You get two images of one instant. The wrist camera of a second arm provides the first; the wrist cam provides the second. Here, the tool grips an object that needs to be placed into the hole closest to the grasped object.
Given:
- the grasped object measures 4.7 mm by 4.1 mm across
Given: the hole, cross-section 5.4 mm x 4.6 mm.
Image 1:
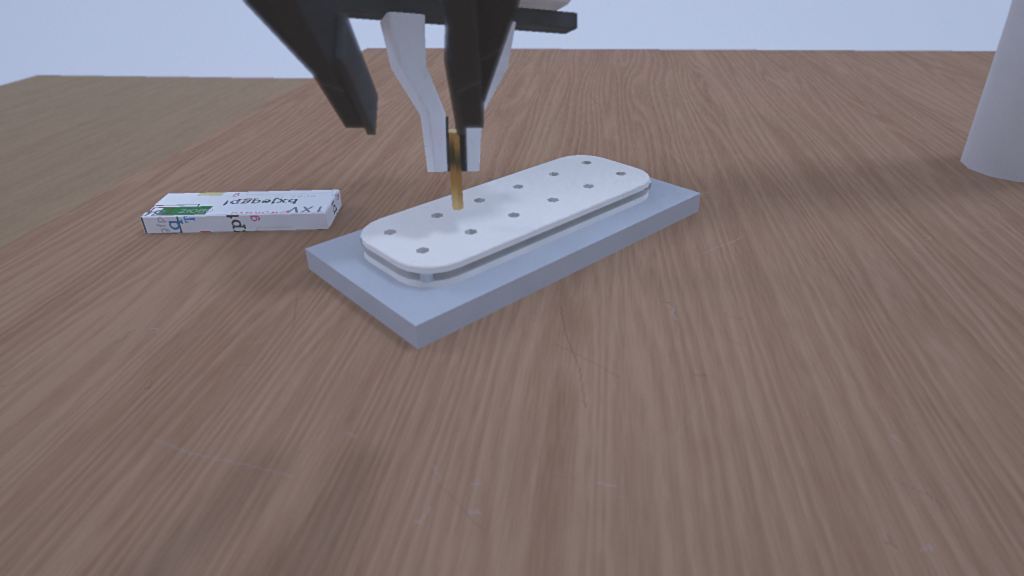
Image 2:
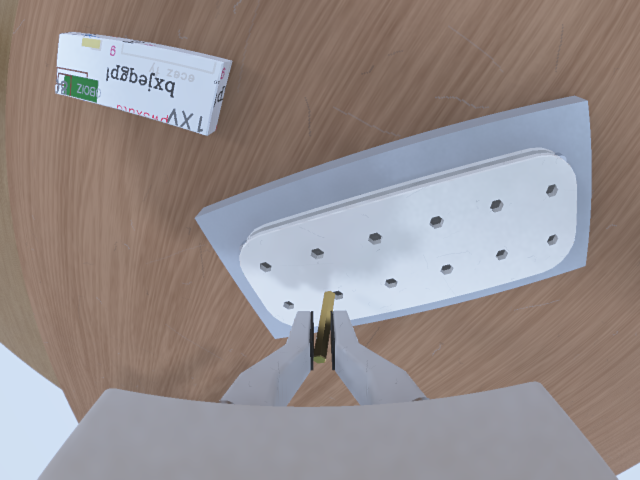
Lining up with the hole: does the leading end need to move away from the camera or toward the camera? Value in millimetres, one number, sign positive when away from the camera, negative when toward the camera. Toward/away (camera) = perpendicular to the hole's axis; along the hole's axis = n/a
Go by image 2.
6.7

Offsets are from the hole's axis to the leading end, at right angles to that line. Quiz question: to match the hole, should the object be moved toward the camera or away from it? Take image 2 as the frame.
Away from it

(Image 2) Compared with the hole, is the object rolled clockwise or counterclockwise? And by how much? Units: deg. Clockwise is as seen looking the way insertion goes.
Unclear from this view: somewhere between 25° clockwise and 3° counterclockwise. A closer look or another angle would help.

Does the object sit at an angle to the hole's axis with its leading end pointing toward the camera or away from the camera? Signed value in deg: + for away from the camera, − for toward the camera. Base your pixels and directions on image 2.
0
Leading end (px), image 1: [457, 208]
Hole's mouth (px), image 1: [470, 231]
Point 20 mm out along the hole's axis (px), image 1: [467, 181]
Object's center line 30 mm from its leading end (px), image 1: [452, 130]
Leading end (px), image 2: [329, 294]
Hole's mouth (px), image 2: [337, 295]
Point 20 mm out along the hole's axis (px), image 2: [332, 332]
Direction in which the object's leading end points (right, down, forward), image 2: [0.13, -0.55, 0.83]
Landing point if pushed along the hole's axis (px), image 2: [331, 281]
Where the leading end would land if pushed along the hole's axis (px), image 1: [459, 225]
